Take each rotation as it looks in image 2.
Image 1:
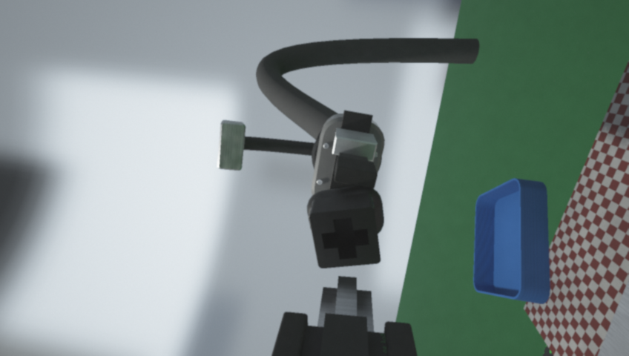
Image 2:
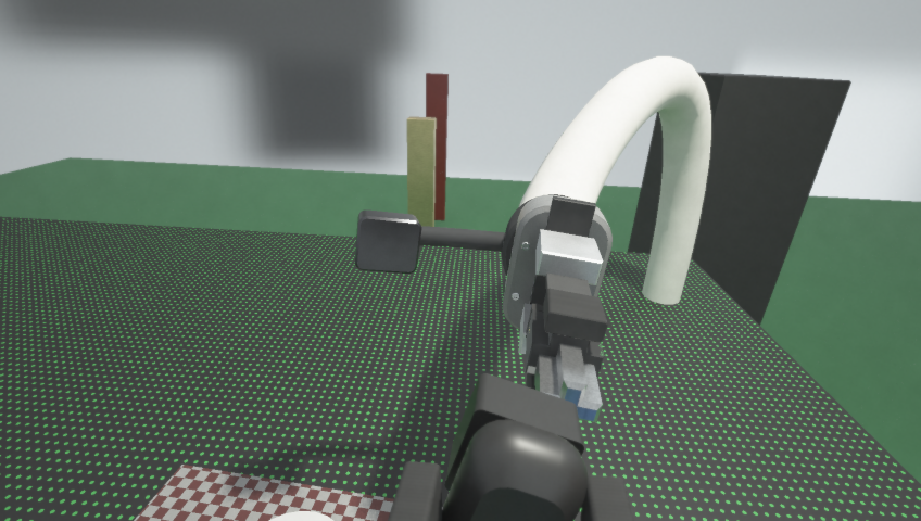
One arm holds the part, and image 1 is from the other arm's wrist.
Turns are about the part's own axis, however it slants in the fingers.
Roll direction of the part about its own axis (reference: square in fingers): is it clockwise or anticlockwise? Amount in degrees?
19° clockwise

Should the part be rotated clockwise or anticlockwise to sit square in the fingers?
Anticlockwise
